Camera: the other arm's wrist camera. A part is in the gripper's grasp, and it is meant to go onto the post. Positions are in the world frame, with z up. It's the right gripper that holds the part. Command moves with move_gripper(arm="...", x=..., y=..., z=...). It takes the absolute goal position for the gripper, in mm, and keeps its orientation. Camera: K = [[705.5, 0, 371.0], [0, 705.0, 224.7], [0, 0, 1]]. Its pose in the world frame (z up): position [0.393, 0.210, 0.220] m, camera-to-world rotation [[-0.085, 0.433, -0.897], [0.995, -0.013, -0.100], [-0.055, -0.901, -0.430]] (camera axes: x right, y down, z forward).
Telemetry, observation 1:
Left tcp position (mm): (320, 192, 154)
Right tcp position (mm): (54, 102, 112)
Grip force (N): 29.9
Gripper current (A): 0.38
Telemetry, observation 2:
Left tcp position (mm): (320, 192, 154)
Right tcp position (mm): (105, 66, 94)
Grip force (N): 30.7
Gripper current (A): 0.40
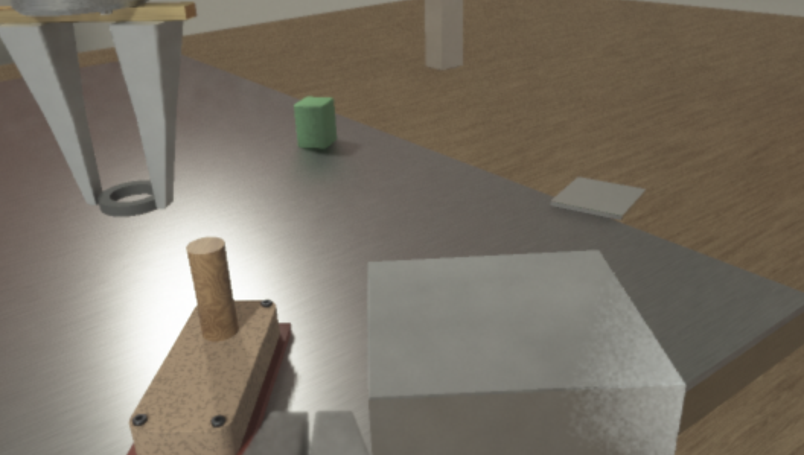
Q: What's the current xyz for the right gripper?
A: (105, 66, 94)

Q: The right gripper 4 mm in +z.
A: move_gripper(arm="right", x=105, y=66, z=98)
